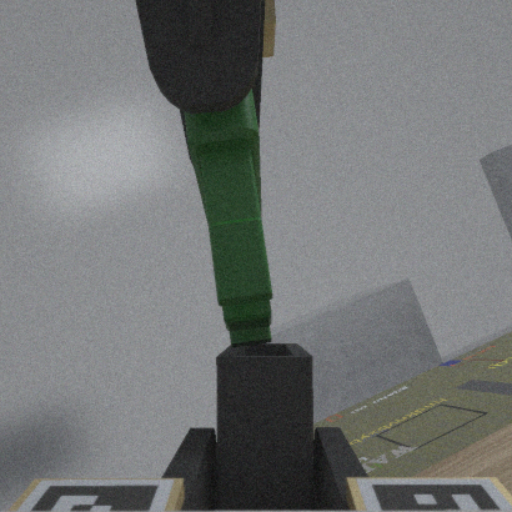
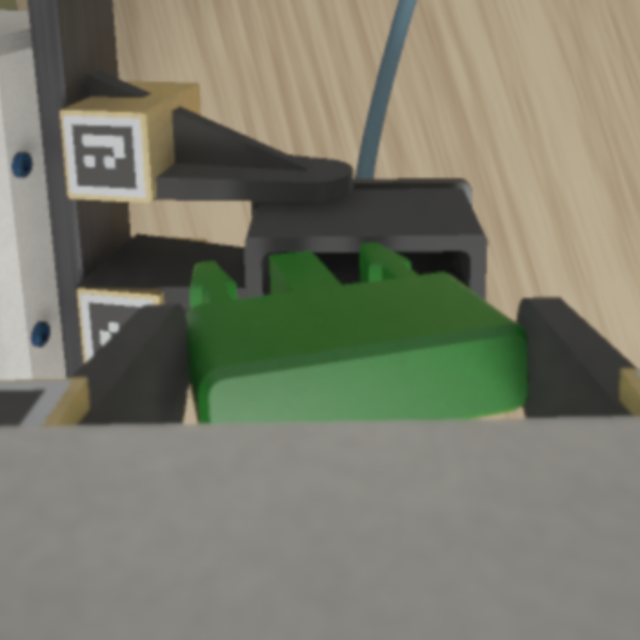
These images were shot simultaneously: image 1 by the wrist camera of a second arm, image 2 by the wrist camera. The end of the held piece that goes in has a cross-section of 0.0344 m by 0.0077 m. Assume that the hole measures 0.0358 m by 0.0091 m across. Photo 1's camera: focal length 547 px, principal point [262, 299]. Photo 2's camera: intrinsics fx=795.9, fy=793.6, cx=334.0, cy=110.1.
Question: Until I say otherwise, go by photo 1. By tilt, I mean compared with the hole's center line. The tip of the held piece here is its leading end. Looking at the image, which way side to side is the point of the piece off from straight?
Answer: Right
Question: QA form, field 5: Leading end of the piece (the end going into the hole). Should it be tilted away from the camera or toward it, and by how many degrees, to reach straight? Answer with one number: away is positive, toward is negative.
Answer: 16°
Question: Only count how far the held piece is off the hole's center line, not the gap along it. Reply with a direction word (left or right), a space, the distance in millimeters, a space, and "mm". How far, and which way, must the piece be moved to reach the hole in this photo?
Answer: right 2.7 mm
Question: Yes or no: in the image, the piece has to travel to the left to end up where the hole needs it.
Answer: No
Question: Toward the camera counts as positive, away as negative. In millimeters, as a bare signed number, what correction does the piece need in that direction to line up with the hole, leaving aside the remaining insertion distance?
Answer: -12.6
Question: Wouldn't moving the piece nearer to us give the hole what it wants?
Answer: No
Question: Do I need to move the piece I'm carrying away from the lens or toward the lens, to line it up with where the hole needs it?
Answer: I need to move it away from the lens.
